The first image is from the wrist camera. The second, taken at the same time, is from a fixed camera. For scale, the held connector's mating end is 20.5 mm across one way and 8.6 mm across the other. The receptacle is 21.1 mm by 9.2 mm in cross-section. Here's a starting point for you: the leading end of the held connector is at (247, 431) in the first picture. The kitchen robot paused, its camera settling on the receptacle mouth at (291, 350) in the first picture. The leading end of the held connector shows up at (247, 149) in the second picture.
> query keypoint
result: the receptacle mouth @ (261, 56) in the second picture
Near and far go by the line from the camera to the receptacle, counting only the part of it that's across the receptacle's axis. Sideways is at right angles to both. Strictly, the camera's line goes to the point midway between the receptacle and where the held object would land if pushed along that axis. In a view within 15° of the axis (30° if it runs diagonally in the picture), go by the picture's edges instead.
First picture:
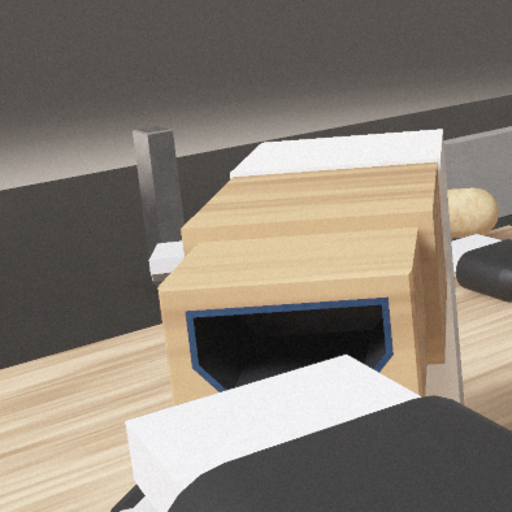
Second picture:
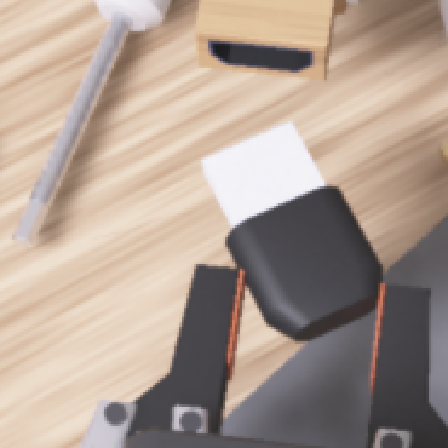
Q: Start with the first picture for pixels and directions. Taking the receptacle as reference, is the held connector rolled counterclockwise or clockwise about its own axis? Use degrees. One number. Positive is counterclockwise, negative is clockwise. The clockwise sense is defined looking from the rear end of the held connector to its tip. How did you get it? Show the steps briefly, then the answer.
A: Across its tip, its midline runs from (132, 469) to (350, 398)
Matched to the receptacle, that would run from (131, 467) to (350, 400)
So it's rolled about 1° counterclockwise
Answer: 1
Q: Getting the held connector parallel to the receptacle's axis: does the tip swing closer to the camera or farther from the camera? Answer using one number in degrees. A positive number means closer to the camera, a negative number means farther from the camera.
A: 19
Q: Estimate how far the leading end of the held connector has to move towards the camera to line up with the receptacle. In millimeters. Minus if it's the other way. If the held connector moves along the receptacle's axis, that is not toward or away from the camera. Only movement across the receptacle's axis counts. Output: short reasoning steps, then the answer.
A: The first picture: tip at (247, 431), receptacle at (291, 350)
The second picture: tip at (247, 149), receptacle at (261, 56)
Let g be the gap along the axis, d the offset away from the first picture's camera, and s the offset to the right in the first picture
s ≈ -0.8 mm
In the first picture it looks 7.8 mm out along the axis: 0.4 g + 0.92 d + 0.01 s = 7.8
In the second picture it looks 19.7 mm out along the axis: 0.88 g + 0.43 d + 0.18 s = 19.7
Solving: g = 23.4 mm, d = -1.7 mm
Answer: -1.7
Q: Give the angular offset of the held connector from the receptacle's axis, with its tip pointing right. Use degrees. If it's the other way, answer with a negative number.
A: -27
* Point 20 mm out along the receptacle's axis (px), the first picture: (256, 433)
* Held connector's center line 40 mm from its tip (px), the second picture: (330, 306)
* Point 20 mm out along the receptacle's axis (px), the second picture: (249, 139)
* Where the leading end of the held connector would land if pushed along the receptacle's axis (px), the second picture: (261, 53)
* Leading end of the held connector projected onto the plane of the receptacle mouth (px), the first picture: (290, 335)
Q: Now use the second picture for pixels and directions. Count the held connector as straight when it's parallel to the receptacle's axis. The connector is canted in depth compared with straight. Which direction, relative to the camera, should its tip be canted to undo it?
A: Toward the camera
